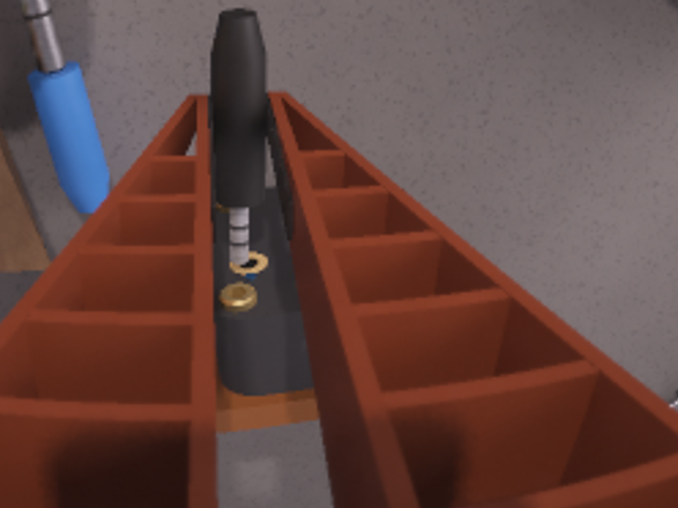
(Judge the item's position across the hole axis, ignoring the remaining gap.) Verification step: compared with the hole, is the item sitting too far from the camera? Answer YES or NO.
NO
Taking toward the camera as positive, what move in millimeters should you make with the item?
-3 mm
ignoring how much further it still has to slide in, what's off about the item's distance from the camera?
it's too close
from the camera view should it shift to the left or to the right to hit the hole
to the right
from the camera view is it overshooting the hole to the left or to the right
to the left
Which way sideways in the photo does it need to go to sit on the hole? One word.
right
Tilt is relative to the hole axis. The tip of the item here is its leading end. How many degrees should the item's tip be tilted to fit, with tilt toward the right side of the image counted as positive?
7°
